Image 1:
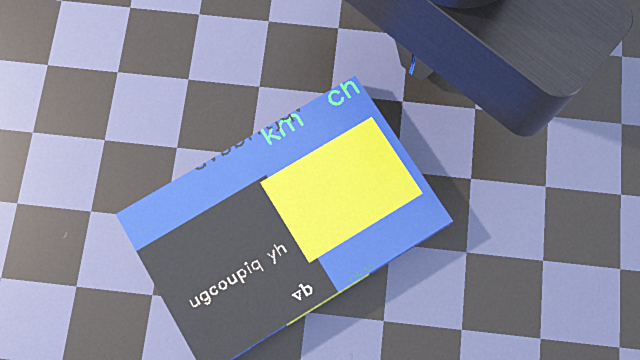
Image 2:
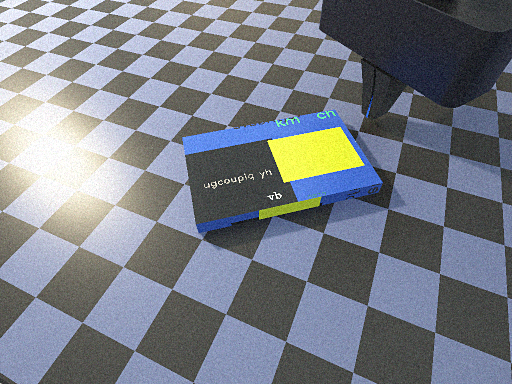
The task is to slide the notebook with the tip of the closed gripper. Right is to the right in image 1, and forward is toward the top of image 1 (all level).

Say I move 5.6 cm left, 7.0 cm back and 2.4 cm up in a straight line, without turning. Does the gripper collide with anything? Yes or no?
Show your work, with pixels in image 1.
Path of the gripper's tip: (421, 61) to (304, 190)
Height above the table: 0.6 cm to 3.1 cm
Nothing is in the way.
Answer: No
